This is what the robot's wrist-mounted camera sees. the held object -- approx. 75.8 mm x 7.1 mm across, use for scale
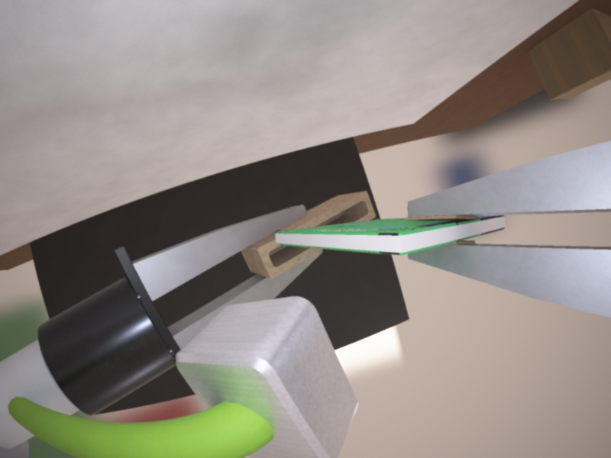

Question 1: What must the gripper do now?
Turn the held object 19.2 degrees counterclockwise, as seen from its rear end. Then push it straight in.
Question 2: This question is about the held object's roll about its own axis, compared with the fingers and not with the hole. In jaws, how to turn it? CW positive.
+6.2°
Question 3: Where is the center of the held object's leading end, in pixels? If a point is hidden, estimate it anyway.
(333, 230)
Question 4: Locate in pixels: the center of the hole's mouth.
(323, 231)
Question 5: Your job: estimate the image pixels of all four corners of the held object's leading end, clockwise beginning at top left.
(275, 233), (379, 220), (379, 228), (276, 242)
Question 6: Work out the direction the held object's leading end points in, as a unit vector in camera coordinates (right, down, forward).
[-0.49, 0.00, 0.87]
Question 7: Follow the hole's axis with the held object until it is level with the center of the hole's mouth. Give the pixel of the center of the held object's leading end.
(323, 230)
